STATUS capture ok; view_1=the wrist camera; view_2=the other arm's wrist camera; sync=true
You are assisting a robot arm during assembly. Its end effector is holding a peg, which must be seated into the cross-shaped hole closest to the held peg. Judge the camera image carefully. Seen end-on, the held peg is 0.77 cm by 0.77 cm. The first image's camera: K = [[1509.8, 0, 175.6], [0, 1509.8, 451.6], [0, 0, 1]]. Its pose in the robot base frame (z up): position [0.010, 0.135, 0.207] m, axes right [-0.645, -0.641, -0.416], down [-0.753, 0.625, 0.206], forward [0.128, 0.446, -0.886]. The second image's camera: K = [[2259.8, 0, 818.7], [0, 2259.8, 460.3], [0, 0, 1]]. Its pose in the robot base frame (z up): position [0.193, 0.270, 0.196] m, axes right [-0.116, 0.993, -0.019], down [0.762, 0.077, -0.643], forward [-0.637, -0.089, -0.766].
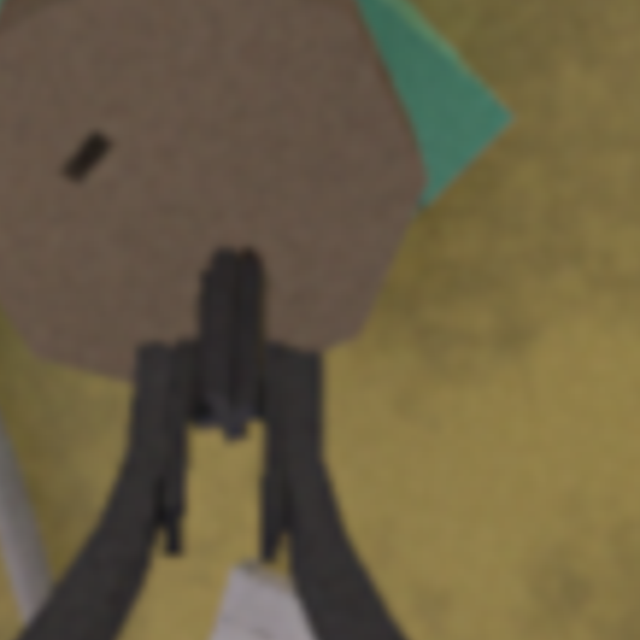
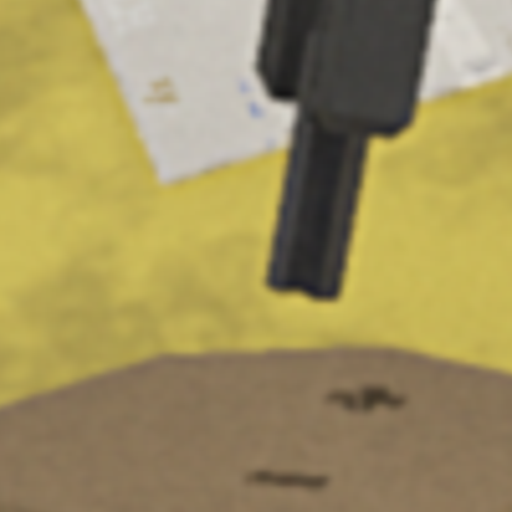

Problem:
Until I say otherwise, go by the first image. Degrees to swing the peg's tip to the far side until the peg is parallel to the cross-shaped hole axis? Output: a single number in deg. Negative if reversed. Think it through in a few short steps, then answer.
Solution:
If it were straight, the peg would be seen about 27° from end-on
It's seen about 40° from end-on
Its tail end leans 40 - 27 = 13° to the far side, so its tip points to the near side
Answer: +13
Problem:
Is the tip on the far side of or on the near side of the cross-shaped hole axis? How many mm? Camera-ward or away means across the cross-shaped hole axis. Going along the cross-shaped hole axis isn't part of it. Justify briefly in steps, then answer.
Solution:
The first image: tip at (233, 270), cross-shaped hole at (235, 273)
The second image: tip at (302, 292), cross-shaped hole at (366, 398)
Let g be the gap along the axis, d the offset away from the first image's camera, and s the offset to the right in the first image
s ≈ -0.2 mm
In the first image it looks -0.3 mm out along the axis: 0.46 g + 0.89 d = -0.3
In the second image it looks 10.5 mm out along the axis: 0.95 g + 0.13 d + 0.28 s = 10.5
Solving: g = 12.0 mm, d = -6.5 mm
Answer: near side, 6.5 mm
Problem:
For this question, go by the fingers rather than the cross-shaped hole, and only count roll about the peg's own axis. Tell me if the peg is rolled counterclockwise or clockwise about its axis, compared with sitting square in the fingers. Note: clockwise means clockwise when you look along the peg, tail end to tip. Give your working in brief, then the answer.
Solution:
Across its tip, its midline runs from (203, 277) to (263, 263)
Square in the fingers, that would run from (201, 269) to (265, 271)
So it's rolled about 19° counterclockwise
Answer: counterclockwise
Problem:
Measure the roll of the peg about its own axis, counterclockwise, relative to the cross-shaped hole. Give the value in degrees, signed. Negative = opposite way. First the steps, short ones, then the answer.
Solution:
Across its tip, its midline runs from (203, 277) to (263, 263)
Matched to the cross-shaped hole, that would run from (212, 288) to (254, 251)
So it's rolled about 32° clockwise
Answer: -32
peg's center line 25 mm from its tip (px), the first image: (227, 416)
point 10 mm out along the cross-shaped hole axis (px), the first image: (235, 310)
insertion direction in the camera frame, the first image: [0.03, -0.56, 0.83]
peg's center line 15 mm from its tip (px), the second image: (330, 143)
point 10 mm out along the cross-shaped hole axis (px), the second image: (364, 303)
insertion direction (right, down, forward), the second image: [-0.04, 0.94, 0.33]
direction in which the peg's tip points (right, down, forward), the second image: [-0.23, 0.94, 0.23]
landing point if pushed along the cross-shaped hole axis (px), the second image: (306, 409)
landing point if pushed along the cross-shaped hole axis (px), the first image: (233, 226)
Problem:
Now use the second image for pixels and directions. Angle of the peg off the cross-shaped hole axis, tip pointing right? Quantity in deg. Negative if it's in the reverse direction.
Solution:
-12
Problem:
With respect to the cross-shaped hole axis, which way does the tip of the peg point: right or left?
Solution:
left
